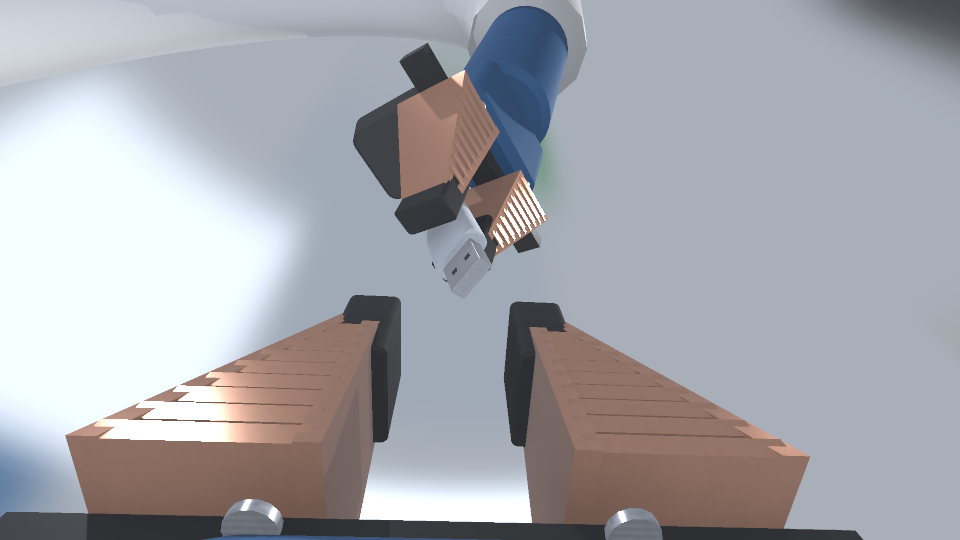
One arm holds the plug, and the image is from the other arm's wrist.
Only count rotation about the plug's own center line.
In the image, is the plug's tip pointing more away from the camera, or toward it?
Toward
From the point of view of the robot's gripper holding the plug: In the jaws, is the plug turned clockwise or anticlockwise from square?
Clockwise
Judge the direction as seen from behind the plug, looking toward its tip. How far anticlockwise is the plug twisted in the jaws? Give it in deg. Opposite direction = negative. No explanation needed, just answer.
-19
